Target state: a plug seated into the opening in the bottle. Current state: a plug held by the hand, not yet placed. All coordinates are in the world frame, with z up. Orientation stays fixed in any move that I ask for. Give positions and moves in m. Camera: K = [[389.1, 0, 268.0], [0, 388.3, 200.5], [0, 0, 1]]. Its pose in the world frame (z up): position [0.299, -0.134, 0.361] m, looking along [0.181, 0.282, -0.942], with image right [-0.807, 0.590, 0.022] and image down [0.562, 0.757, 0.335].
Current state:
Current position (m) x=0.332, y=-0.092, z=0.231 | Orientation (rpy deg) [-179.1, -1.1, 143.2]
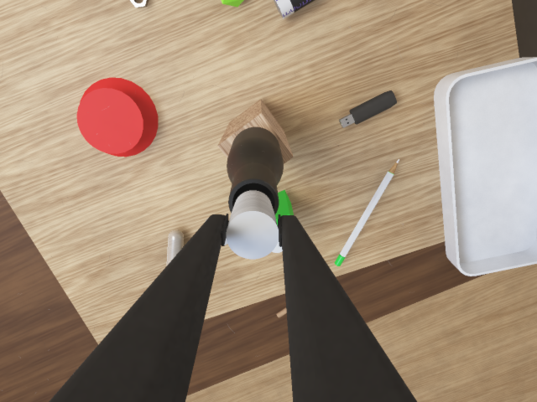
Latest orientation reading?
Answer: [-179.1, -1.1, 143.2]
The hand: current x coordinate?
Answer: 0.332
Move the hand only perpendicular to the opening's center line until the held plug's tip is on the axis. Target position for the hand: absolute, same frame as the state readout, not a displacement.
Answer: x=0.332, y=-0.092, z=0.231
